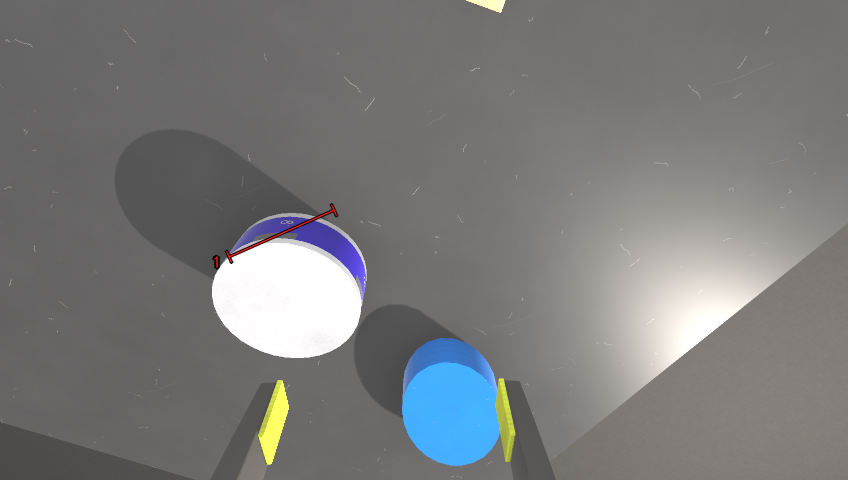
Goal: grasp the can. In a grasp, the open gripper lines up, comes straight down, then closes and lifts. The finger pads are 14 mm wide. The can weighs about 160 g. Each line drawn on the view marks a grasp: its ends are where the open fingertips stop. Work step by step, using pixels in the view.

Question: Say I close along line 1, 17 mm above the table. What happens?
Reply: Open fingertips: (229, 256) and (334, 210)
Way in: a finger hits the can at (215, 274).
Answer: A finger hits the can on the way in.
